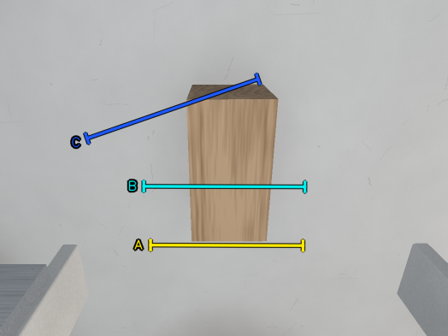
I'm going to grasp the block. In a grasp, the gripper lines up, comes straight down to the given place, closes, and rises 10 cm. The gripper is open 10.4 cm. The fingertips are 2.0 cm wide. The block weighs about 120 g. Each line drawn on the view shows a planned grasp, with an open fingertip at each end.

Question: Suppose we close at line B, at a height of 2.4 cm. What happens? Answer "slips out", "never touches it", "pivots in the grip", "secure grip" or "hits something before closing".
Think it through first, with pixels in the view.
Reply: Open fingertips: (143, 186) and (304, 186)
Way in: clear.
The fingers overlap it by 3.2 cm from their tips.
Width at the pads: 4.4 cm
Once gripped, the pads press on it head-on.
Weight: about 120 g
Center of mass: (228, 160), 1.9 cm horizontally from the middle of where it's gripped
The pads can hold that.
Answer: secure grip
